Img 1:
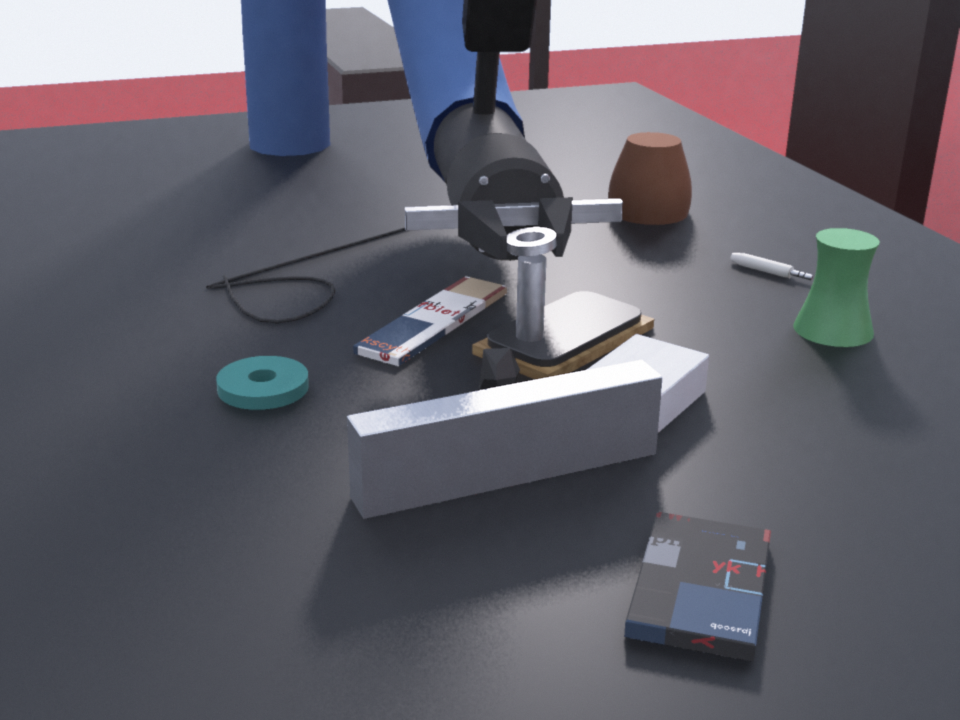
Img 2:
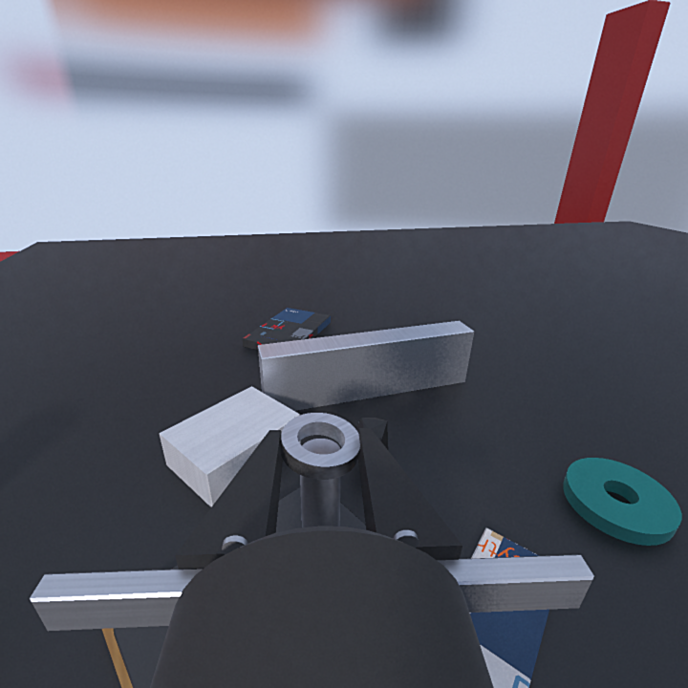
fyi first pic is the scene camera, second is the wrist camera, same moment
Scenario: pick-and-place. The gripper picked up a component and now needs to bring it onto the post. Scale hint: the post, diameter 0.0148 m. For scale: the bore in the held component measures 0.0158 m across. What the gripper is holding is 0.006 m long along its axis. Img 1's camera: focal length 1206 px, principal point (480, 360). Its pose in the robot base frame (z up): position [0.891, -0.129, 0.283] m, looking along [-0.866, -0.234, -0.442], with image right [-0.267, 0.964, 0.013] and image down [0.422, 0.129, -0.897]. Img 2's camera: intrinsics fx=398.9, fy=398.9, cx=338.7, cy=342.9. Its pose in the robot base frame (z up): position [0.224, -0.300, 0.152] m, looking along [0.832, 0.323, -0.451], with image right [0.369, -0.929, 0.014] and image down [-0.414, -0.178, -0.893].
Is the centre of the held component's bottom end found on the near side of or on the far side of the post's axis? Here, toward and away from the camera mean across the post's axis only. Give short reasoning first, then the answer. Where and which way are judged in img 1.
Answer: Img 1: leading end at (531, 247), post at (532, 258)
Img 2: leading end at (319, 450), post at (320, 452)
Let g be the gap along the axis, d the offset away from img 1's camera, and s the offset to the right in img 1
s ≈ -0.6 mm
In img 1 it looks 5.7 mm out along the axis: 0.93 g + 0.36 d = 5.7
In img 2 it looks 0.6 mm out along the axis: 0.74 g - 0.66 d + 0.14 s = 0.6
Solving: g = 4.6 mm, d = 4.1 mm
=> Far side
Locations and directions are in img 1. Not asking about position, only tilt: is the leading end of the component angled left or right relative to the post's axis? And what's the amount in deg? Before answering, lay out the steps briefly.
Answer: Leading end at (531, 247)
10 mm back along its center line: (529, 228)
If it were straight, that would be at (532, 228)
The difference has a component of 2.2 px left
At about 1.95 px/mm, that's 2.2 / 1.95 = 1.1 mm
Its upper end leans asin(1.1 / 10) = 6° that way, so its leading end points right
=> Right, 6°
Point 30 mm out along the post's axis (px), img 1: (534, 202)
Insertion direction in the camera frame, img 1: [-0.01, 0.90, 0.44]
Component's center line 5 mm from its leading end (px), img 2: (321, 438)
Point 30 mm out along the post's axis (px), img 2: (319, 379)
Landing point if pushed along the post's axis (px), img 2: (319, 460)
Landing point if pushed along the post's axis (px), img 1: (531, 255)
